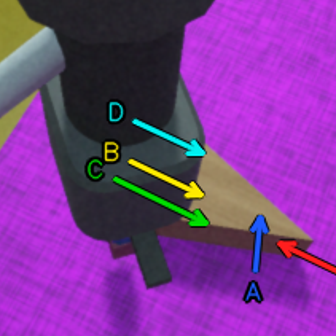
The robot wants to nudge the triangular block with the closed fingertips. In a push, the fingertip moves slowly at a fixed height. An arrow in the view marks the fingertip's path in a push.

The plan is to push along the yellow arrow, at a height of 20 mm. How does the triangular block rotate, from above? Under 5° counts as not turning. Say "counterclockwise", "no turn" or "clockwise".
no turn
